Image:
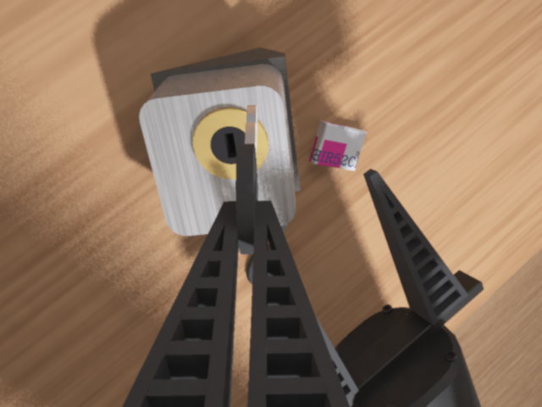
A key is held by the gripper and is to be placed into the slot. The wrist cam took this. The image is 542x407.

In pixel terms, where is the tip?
(252, 108)
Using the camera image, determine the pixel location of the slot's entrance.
(230, 145)
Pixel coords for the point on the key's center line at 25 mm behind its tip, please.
(250, 156)
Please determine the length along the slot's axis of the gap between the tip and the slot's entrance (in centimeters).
2.16
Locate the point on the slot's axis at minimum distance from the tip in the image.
(224, 170)
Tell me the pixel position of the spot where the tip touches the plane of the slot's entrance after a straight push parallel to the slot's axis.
(255, 89)
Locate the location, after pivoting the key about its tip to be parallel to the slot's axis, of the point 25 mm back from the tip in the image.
(247, 138)
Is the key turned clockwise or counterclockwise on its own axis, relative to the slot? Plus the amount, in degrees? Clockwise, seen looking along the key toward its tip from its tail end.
6 degrees clockwise
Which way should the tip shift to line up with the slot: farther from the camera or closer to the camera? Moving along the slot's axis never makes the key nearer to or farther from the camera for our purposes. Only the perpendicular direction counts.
Farther
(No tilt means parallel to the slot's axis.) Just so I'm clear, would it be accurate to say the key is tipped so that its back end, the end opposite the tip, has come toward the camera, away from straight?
No
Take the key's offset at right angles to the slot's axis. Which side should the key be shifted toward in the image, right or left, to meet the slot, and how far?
Left, 4.5 mm
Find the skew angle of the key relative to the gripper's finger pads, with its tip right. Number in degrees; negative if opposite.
0
